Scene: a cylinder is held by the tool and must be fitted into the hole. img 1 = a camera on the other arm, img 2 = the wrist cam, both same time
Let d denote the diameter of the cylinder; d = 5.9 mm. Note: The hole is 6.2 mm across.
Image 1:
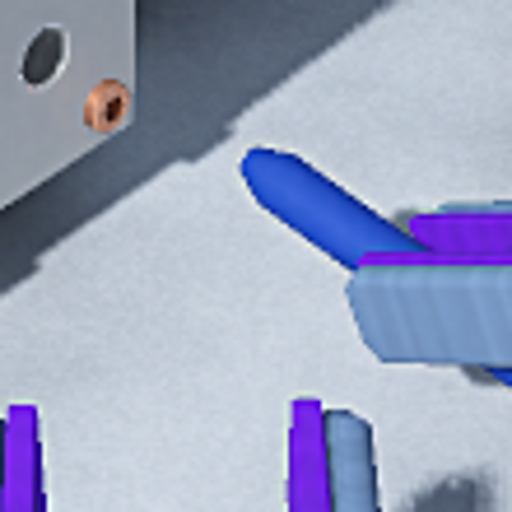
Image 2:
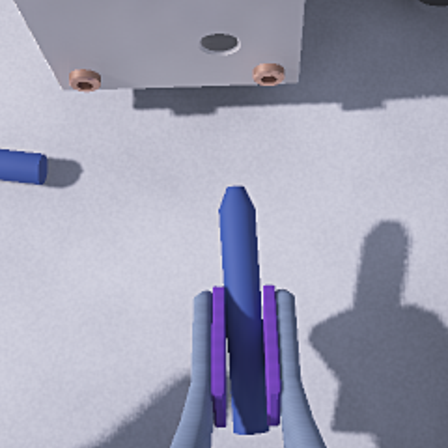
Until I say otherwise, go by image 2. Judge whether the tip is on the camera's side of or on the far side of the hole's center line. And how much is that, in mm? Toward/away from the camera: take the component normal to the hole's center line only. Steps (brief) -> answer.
Image 2: tip at (235, 186), hole at (219, 44)
Image 1: tip at (248, 159), hole at (46, 58)
Let g be the gap along the axis, d the offset away from image 2's camera, and s the offset to the right in image 2
s ≈ 2.1 mm
In image 2 it looks 21.9 mm out along the axis: 0.88 g + 0.48 d = 21.9
In image 1 it looks -0.6 mm across the axis (down is positive): 0.75 d - 0.66 s = -0.6
Solving: g = 24.3 mm, d = 1.0 mm
Answer: far side, 1.0 mm

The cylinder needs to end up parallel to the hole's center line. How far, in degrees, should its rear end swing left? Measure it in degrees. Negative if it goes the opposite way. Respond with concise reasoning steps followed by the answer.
Tip at (235, 186)
30 mm back along its center line: (247, 372)
If it were straight, that would be at (239, 372)
The difference has a component of 8.6 px right
At about 6.35 px/mm, that's 8.6 / 6.35 = 1.4 mm
Its rear end leans asin(1.4 / 30) = 3° that way, so its tip points left
Answer: 3

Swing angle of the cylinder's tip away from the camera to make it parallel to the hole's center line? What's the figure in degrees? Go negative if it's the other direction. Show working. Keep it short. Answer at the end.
If it were straight, the cylinder would be seen about 71° from end-on
It's seen about 83° from end-on
Its rear end leans 83 - 71 = 12° away from the camera, so its tip points towards the camera
Answer: 12

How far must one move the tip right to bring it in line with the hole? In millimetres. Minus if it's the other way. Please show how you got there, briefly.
Tip at (235, 186), hole at (219, 44)
Gap along the axis ≈ 24.5 mm
Pushed straight in, it lands at (232, 47)
Its miss has a component of 12.6 px right
Scale that way ≈ 6.0 px/mm
Offset = 12.6 / 6.0 = 2.1 mm
Answer: -2.1
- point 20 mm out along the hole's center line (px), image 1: (199, 139)
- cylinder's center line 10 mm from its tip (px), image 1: (329, 217)
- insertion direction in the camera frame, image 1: [-0.76, -0.47, 0.45]
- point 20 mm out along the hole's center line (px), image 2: (221, 158)
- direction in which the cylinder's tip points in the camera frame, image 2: [-0.07, -1.00, -0.01]
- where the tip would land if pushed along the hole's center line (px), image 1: (60, 59)
